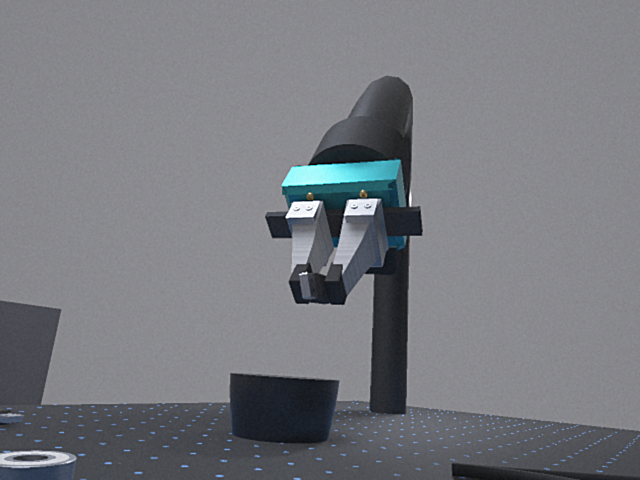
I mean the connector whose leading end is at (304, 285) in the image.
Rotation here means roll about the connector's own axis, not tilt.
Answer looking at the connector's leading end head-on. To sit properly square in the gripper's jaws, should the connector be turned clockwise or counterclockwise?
clockwise

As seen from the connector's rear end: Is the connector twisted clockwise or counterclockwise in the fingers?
clockwise

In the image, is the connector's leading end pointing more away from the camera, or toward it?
toward
